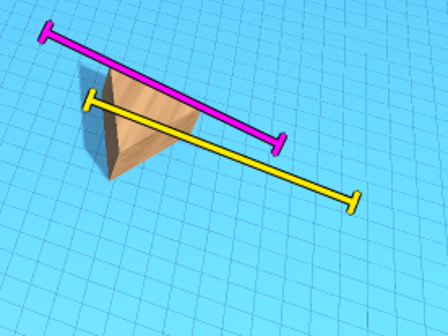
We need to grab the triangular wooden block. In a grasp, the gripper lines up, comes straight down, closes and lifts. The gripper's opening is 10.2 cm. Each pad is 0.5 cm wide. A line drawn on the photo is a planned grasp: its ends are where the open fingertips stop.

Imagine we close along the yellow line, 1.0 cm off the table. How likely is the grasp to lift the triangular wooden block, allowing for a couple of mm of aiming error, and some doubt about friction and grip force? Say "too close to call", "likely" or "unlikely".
likely
